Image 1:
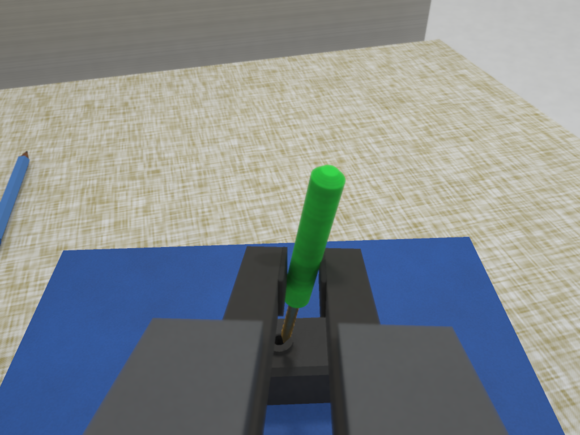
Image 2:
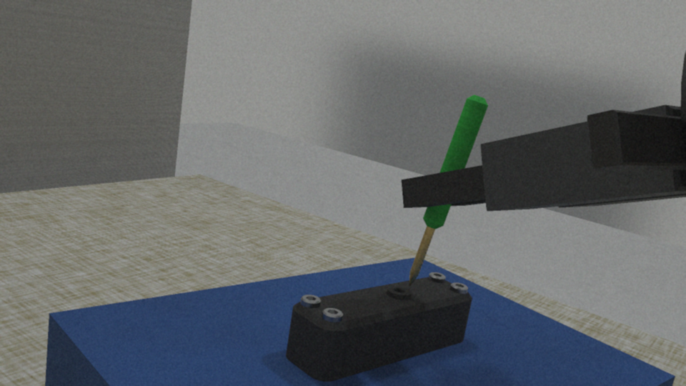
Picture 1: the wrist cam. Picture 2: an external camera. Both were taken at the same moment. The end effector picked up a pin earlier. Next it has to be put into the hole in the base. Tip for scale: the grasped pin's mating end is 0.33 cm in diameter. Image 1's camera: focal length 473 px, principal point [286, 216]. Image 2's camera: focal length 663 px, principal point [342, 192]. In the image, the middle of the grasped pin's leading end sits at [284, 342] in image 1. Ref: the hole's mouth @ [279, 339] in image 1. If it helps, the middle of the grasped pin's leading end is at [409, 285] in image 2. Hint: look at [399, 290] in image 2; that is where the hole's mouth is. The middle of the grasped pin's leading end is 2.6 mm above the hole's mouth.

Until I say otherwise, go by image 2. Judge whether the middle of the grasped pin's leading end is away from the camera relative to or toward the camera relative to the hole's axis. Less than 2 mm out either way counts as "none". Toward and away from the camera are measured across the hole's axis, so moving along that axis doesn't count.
none
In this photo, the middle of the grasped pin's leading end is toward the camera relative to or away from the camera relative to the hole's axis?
toward
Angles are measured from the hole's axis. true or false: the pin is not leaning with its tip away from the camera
true
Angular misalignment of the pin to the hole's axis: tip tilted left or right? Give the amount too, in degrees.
left, 9°
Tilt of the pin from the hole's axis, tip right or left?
left
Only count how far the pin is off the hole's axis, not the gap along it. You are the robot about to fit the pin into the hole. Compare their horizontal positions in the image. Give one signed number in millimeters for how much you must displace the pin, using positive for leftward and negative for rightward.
+3.2 mm
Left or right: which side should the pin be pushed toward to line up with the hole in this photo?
left
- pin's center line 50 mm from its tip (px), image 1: [312, 235]
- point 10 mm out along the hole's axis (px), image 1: [278, 320]
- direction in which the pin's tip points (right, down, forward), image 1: [-0.14, 0.70, 0.70]
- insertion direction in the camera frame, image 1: [0.01, 0.76, 0.65]
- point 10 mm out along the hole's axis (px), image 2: [404, 264]
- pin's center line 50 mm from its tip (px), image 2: [458, 154]
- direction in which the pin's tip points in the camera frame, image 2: [-0.32, 0.93, 0.18]
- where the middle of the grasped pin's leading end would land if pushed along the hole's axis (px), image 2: [408, 292]
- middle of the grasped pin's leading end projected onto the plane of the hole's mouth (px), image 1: [284, 347]
